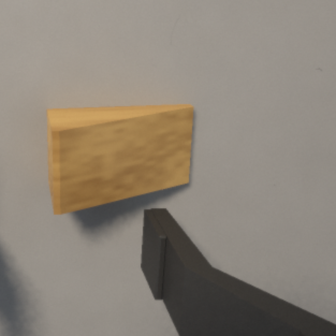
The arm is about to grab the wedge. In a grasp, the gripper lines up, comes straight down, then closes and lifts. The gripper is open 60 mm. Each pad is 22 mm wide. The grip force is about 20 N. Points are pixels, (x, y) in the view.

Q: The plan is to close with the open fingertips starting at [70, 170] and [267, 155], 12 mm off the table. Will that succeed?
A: No.
